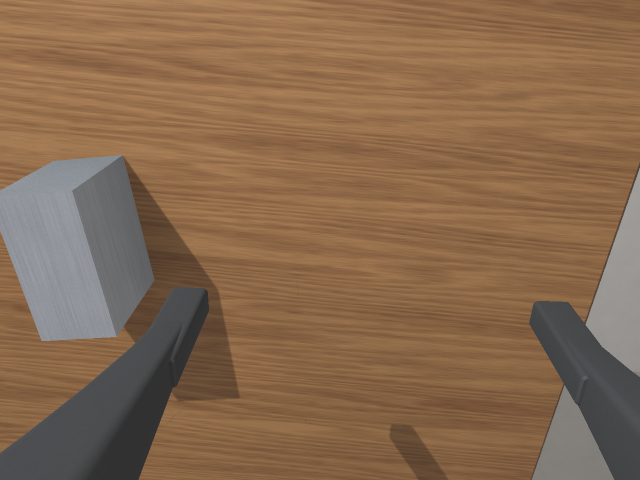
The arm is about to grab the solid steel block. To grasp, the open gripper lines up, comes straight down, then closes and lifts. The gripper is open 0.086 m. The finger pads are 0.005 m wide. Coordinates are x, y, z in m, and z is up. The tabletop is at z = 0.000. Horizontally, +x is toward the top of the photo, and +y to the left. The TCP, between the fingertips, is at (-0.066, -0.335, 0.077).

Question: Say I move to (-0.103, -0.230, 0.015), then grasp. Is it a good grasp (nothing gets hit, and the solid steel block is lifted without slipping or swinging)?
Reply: Yes.

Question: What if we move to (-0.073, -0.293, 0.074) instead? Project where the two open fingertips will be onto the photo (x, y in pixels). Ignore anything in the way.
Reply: (66, 311) and (369, 323)

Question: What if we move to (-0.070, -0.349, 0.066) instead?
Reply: (266, 292) and (564, 303)
